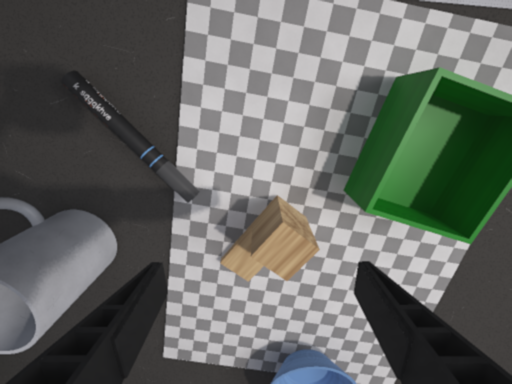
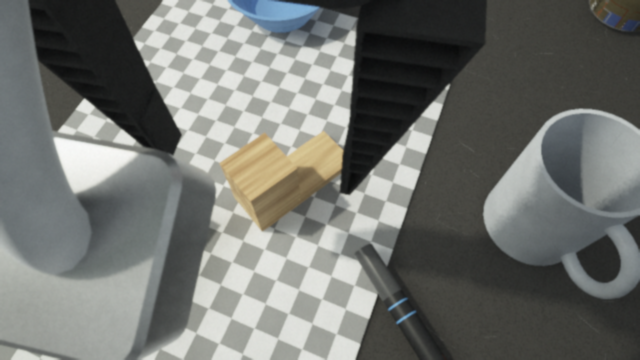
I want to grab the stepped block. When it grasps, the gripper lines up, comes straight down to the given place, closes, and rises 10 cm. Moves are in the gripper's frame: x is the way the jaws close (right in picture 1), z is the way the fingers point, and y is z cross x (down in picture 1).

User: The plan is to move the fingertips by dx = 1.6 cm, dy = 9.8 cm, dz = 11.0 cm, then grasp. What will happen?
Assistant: The fingers miss it, and close on air.
